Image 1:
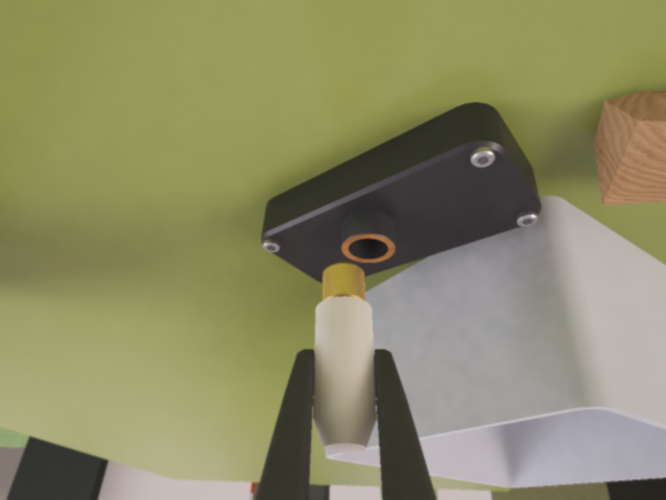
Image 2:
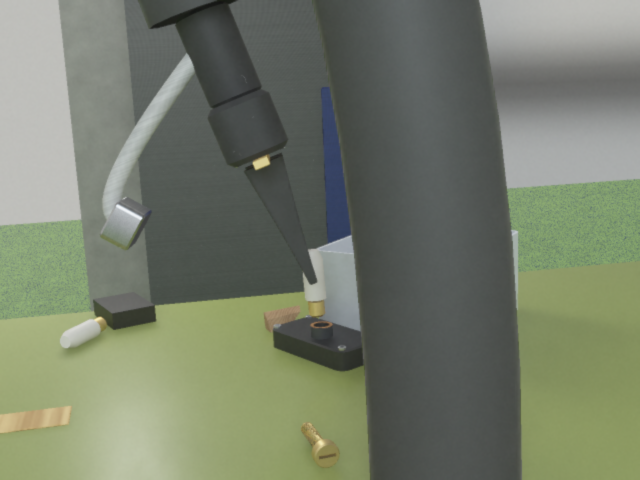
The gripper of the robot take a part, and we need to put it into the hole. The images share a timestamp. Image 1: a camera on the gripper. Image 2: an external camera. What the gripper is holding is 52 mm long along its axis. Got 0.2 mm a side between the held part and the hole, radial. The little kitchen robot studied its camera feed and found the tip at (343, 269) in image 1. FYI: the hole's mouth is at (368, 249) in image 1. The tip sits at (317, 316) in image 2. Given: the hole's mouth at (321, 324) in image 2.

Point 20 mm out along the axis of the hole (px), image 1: (367, 305)
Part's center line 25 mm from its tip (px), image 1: (344, 345)
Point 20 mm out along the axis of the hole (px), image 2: (320, 300)
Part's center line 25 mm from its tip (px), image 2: (314, 284)
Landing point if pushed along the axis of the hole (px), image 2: (318, 328)
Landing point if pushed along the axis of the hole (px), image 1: (344, 243)
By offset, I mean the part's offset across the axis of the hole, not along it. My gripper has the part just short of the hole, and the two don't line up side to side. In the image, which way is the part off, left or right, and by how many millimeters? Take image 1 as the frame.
Left, 7.7 mm
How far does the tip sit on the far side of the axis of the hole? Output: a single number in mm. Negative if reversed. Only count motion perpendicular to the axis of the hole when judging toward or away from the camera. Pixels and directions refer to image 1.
-3.3
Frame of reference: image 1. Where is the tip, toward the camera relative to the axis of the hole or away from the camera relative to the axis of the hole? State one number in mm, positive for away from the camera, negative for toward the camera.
-3.3
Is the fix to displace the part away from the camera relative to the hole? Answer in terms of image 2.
Yes
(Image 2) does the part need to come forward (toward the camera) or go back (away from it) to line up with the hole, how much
back, 7.9 mm
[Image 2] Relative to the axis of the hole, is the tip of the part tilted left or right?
Right
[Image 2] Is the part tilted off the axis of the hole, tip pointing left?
No
